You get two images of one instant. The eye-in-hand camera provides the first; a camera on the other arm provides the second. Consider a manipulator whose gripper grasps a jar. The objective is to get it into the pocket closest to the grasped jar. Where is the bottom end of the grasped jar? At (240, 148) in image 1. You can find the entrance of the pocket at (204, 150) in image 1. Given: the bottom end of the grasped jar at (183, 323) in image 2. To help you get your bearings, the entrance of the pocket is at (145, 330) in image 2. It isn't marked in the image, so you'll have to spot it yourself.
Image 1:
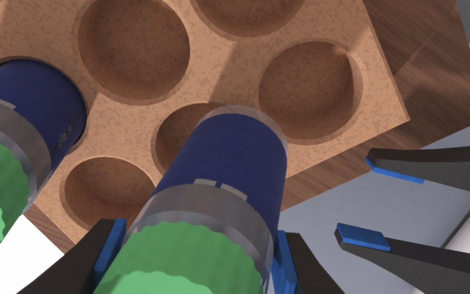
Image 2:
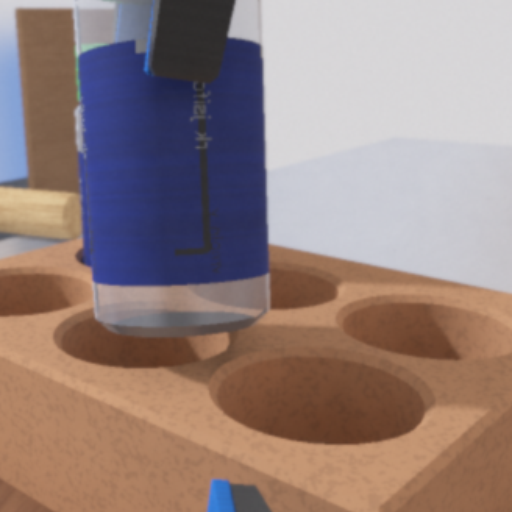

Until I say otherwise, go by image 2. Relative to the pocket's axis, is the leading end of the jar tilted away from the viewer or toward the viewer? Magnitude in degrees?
11 degrees toward
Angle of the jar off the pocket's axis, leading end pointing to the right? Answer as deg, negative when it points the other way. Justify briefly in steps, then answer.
Leading end at (183, 323)
30 mm back along its center line: (174, 141)
If it were straight, that would be at (182, 142)
The difference has a component of 7.0 px to the left
At about 6.28 px/mm, that's 7.0 / 6.28 = 1.1 mm
Its rear end leans asin(1.1 / 30) = 2° that way, so its leading end points to the right
Answer: 2
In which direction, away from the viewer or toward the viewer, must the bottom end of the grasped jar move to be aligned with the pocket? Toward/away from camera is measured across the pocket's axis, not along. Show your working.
Image 2: leading end at (183, 323), pocket at (145, 330)
Image 1: leading end at (240, 148), pocket at (204, 150)
Let g be the gap along the axis, d the offset away from image 2's camera, and s the offset to the right in image 2
s ≈ 6.6 mm
In image 2 it looks 1.1 mm out along the axis: 0.93 g + 0.37 d - 0.01 s = 1.1
In image 1 it looks 10.6 mm across the axis (right is positive): -0.99 d + 0.17 s = 10.6
Solving: g = 5.1 mm, d = -9.6 mm
Answer: Away
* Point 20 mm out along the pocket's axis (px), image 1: (200, 186)
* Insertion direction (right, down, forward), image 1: [-0.01, -0.49, 0.87]
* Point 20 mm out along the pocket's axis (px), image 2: (143, 223)
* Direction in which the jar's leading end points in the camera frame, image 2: [0.05, 0.98, 0.18]
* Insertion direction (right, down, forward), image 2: [0.01, 0.93, 0.37]
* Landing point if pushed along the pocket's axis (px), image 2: (183, 350)
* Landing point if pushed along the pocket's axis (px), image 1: (239, 140)
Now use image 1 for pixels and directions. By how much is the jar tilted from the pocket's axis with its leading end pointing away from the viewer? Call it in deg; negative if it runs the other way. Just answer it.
1
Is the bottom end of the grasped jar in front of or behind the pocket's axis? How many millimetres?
4.0 mm in front
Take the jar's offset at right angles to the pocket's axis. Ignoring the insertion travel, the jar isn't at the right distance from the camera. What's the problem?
It's too close to the camera.
